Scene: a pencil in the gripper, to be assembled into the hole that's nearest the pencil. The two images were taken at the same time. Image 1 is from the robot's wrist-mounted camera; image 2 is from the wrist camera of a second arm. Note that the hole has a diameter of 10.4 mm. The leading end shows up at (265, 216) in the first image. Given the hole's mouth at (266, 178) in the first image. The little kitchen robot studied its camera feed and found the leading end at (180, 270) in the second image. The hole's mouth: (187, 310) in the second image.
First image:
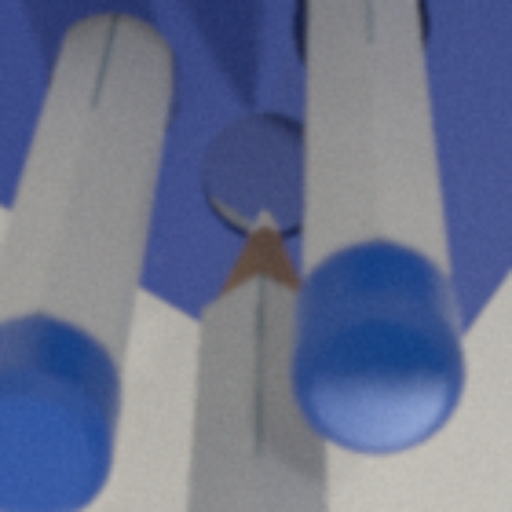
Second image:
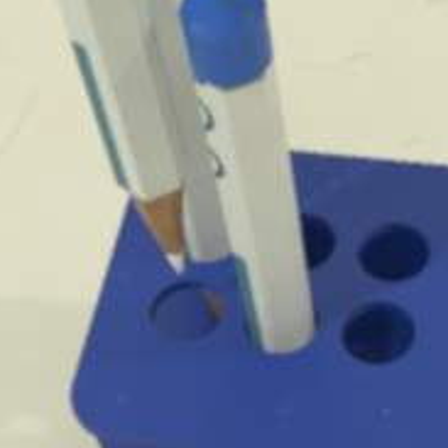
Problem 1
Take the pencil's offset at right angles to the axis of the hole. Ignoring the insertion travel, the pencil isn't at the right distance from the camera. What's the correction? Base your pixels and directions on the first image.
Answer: Move it farther from the camera.
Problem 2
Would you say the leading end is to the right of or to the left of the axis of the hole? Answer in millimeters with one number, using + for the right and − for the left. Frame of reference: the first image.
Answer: 0.0
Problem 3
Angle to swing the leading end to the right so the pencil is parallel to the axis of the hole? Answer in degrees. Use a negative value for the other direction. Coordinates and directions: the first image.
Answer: 1
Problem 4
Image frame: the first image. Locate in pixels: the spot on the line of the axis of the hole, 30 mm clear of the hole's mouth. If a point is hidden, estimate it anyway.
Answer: (257, 341)
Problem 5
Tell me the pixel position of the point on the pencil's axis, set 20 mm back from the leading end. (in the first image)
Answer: (263, 331)
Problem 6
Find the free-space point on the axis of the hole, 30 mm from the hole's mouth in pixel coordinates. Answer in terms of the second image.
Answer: (148, 175)
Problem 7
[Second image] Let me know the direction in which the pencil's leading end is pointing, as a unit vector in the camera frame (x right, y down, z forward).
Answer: [0.08, 0.46, 0.89]
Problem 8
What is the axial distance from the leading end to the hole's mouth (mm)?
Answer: 9.6
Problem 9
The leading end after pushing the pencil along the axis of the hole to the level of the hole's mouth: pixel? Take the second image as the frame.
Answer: (191, 309)
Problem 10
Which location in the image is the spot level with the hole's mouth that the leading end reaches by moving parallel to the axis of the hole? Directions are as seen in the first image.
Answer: (267, 170)
